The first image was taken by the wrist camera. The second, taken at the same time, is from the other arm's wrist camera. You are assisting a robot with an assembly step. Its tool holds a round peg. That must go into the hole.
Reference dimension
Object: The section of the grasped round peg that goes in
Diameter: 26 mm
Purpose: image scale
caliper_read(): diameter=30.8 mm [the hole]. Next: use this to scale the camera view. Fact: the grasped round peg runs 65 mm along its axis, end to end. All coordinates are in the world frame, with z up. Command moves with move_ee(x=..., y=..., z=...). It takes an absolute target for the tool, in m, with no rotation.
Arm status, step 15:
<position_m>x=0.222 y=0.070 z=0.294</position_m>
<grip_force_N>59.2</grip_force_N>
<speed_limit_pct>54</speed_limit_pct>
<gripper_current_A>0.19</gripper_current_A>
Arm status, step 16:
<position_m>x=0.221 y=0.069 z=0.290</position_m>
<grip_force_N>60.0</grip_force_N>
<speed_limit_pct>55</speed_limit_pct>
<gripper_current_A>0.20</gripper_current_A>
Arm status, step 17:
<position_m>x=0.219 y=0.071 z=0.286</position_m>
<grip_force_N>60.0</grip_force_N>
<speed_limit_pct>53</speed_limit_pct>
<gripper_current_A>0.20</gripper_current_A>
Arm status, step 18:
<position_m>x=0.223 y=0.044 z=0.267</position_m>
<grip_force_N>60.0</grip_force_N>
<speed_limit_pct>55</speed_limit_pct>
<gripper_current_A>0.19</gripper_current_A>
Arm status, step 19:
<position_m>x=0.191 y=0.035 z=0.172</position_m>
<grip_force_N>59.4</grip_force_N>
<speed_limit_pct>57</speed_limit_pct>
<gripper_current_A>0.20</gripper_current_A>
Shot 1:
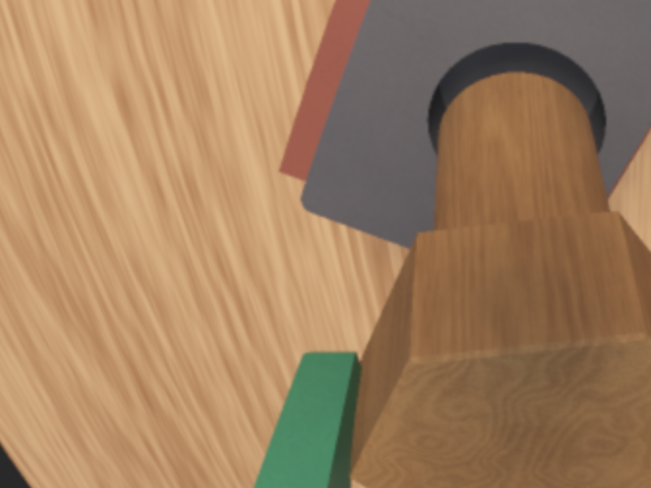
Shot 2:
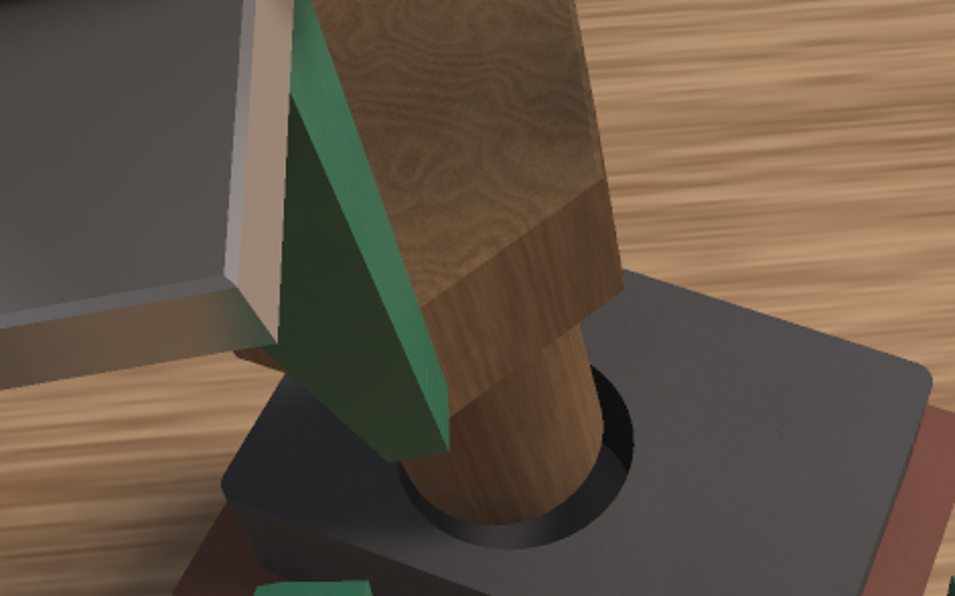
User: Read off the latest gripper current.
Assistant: 0.20 A
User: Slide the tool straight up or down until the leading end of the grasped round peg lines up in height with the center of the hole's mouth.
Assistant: move_ee(x=0.191, y=0.035, z=0.169)
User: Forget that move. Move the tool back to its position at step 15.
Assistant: move_ee(x=0.222, y=0.070, z=0.294)
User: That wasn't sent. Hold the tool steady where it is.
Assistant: move_ee(x=0.191, y=0.035, z=0.172)
